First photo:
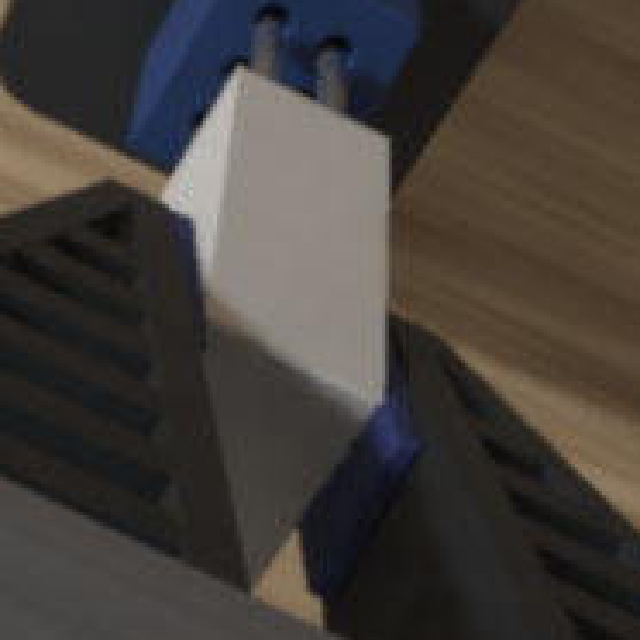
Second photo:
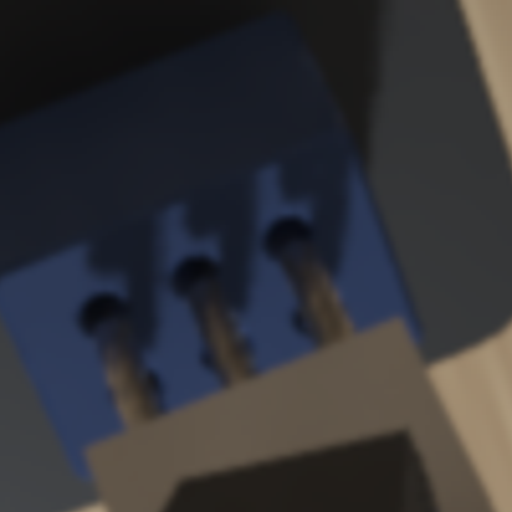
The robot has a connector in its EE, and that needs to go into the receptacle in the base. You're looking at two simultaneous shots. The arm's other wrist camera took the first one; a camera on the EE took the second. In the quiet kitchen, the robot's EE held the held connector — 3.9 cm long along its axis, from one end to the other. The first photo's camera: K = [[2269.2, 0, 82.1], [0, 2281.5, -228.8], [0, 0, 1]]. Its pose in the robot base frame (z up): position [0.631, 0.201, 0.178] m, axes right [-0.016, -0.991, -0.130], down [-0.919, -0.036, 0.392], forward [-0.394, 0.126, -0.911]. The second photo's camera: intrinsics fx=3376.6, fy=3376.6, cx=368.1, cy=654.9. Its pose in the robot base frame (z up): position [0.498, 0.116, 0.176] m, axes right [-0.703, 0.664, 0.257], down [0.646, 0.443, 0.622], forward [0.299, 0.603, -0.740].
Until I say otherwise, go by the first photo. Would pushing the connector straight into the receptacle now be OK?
Yes. It's lined up and straight, so slide it straight in.

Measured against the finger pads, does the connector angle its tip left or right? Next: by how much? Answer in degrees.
0 degrees
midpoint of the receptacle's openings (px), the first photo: (272, 90)
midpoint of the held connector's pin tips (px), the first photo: (268, 100)
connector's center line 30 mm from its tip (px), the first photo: (239, 364)
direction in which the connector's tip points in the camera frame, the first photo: [0.13, -0.40, 0.91]
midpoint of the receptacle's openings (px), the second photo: (212, 313)
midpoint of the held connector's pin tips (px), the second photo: (221, 333)
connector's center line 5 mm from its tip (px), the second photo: (244, 388)
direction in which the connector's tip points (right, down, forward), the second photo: [-0.26, -0.62, 0.74]
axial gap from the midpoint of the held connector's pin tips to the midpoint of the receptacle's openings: 1.6 mm
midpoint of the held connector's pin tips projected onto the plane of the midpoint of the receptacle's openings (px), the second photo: (214, 316)
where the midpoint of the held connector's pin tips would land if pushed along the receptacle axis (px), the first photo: (269, 88)
